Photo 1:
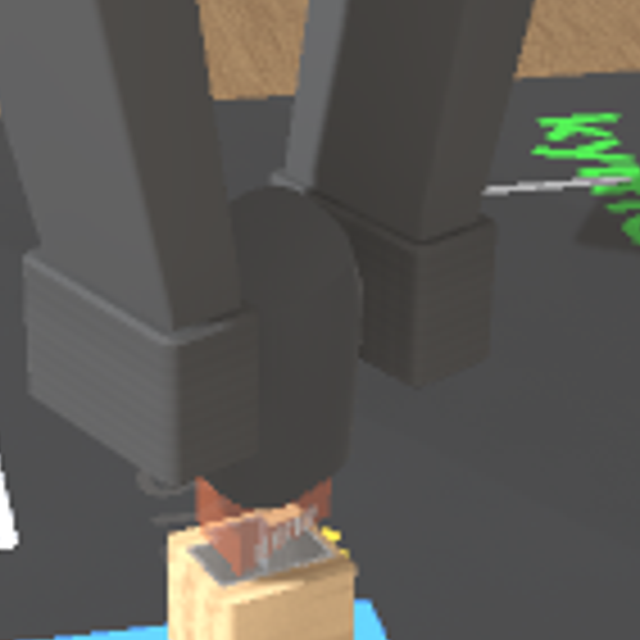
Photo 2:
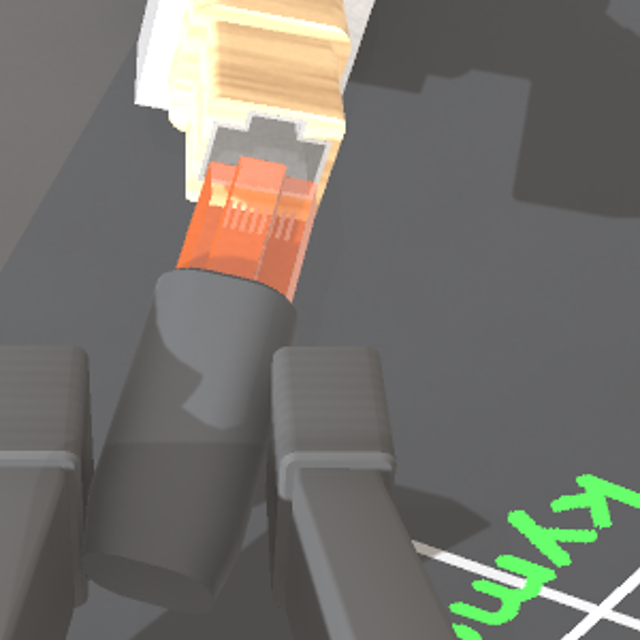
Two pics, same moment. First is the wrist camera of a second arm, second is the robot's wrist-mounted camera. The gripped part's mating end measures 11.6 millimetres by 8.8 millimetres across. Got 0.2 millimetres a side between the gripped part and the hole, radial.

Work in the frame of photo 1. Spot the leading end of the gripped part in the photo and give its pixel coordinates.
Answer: (264, 524)
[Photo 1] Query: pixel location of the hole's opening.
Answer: (260, 552)
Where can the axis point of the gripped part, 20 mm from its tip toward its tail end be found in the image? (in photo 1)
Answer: (267, 411)
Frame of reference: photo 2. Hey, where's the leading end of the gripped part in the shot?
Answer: (263, 187)
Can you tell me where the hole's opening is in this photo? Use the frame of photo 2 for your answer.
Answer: (264, 161)
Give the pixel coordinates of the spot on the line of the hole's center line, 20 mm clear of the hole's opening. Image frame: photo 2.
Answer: (273, 281)
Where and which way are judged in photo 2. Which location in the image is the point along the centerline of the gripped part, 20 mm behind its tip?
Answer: (216, 348)
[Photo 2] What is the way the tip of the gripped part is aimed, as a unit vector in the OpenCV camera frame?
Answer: [0.28, -0.80, 0.53]
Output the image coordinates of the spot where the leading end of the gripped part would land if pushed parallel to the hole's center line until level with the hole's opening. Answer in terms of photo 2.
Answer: (262, 166)
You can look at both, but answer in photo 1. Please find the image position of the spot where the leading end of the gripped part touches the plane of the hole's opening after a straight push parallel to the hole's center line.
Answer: (263, 555)
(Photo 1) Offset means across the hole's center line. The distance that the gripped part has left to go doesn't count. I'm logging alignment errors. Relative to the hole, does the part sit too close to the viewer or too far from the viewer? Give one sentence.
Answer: It sits too close to the viewer.
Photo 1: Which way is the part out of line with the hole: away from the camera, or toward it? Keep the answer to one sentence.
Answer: It is out of line toward the camera.
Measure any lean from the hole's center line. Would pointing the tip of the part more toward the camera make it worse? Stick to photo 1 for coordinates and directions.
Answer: No
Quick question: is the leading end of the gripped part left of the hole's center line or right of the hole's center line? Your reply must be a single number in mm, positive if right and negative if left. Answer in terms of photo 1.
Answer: 0
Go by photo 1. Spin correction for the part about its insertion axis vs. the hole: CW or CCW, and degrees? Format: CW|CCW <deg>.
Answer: CW 12
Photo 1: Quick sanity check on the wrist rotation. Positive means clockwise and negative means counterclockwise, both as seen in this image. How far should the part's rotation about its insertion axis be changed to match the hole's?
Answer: 12°
